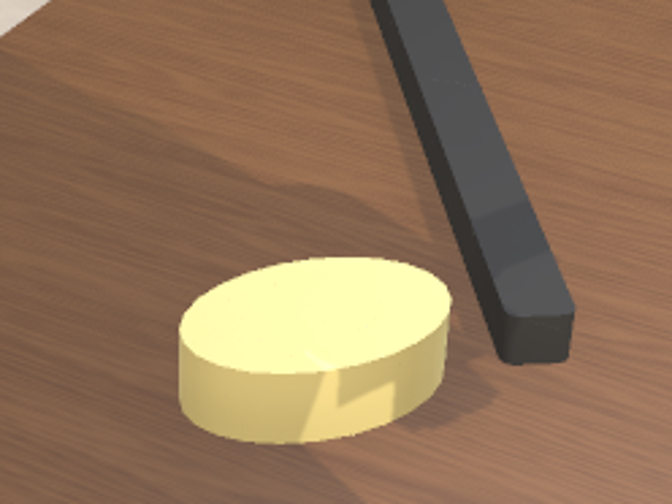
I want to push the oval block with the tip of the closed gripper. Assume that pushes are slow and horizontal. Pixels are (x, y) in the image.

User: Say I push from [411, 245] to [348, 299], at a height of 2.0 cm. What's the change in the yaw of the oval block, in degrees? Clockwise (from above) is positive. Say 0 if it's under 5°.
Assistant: 0
